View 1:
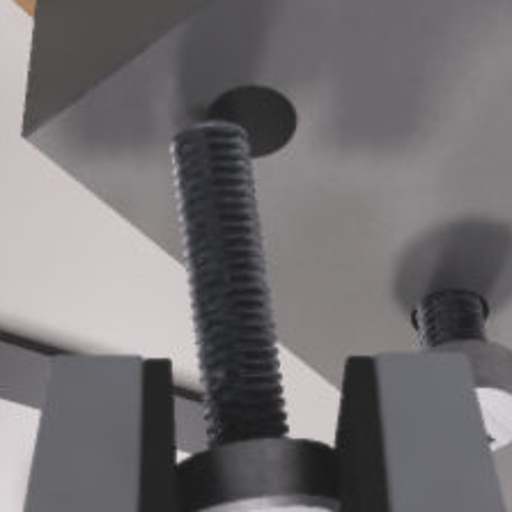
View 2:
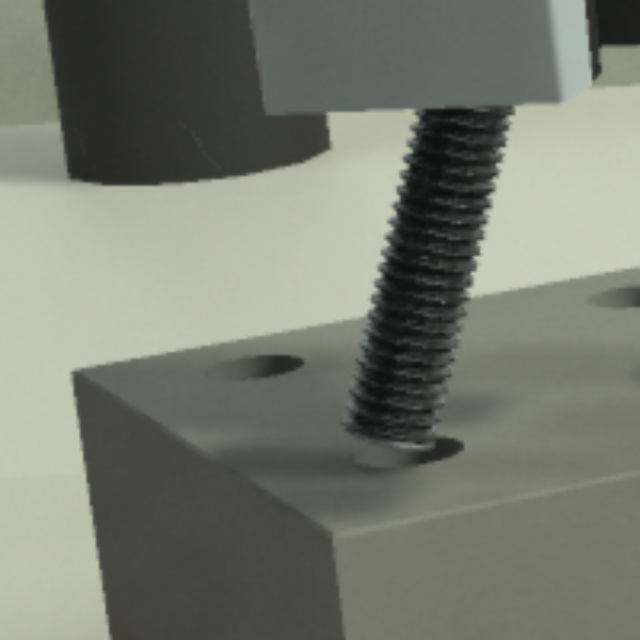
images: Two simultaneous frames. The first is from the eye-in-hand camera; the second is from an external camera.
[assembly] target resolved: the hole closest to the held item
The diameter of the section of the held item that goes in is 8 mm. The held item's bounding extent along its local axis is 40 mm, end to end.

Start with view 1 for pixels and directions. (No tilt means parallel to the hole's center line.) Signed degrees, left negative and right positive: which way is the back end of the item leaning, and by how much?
+6°
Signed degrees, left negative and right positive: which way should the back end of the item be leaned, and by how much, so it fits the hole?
-6°
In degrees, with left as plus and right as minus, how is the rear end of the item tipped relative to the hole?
-6°
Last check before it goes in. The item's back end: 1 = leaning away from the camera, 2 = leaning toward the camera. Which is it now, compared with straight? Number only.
1
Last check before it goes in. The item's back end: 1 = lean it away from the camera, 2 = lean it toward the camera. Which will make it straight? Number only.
2
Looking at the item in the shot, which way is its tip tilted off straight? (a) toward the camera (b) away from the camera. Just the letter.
a
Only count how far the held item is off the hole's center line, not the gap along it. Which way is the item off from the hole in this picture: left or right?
left
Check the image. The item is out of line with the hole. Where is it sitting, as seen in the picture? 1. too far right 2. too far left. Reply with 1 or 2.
2
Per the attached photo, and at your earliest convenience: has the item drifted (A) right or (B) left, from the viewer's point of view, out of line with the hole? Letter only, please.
B
